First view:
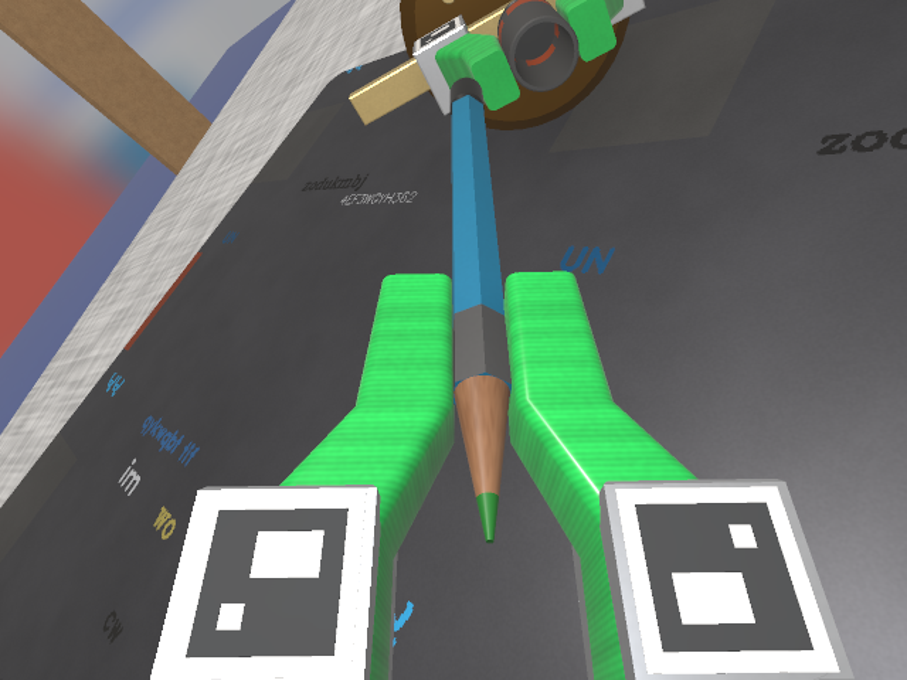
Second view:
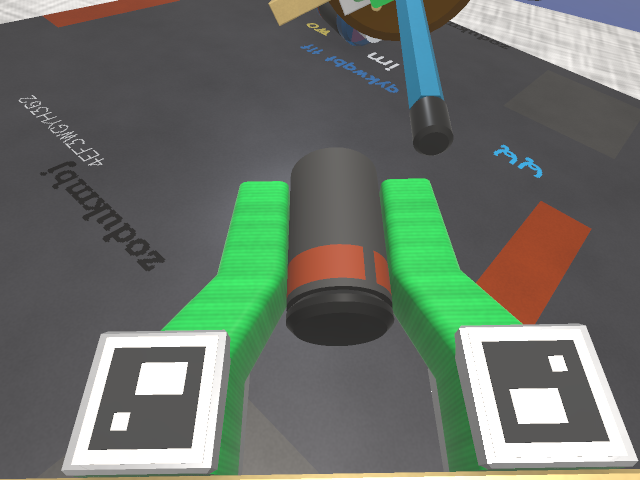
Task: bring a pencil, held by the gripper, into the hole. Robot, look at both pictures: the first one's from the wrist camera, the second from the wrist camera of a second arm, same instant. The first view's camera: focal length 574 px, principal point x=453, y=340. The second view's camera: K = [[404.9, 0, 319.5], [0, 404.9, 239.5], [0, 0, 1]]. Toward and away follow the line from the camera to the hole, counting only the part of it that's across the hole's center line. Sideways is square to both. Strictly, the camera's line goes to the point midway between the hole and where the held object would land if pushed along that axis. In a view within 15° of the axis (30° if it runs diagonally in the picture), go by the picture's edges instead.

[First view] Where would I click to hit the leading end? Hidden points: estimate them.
x=466, y=92
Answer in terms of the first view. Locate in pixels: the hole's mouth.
x=544, y=55
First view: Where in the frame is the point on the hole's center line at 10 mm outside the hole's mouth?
x=551, y=66
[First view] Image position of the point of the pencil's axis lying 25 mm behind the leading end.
x=468, y=138
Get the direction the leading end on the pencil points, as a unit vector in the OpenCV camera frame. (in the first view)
[0.00, -0.69, 0.72]
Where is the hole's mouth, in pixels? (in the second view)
x=333, y=177
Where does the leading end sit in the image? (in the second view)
x=433, y=144
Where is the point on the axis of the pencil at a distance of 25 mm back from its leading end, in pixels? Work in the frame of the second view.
x=421, y=74
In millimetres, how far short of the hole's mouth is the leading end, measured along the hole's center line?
5.9 mm
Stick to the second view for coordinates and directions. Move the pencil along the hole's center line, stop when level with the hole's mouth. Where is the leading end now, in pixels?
x=438, y=165
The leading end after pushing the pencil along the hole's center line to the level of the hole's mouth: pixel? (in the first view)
x=464, y=85
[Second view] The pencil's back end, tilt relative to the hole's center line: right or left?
Right
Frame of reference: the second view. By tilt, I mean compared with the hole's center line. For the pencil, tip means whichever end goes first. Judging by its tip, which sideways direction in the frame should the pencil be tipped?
Right
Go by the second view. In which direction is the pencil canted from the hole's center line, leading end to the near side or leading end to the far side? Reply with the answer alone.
Near side
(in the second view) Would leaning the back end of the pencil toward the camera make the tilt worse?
No
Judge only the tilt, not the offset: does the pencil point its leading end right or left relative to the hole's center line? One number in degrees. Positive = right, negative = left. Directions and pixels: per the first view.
4
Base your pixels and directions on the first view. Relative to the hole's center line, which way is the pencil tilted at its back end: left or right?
Left
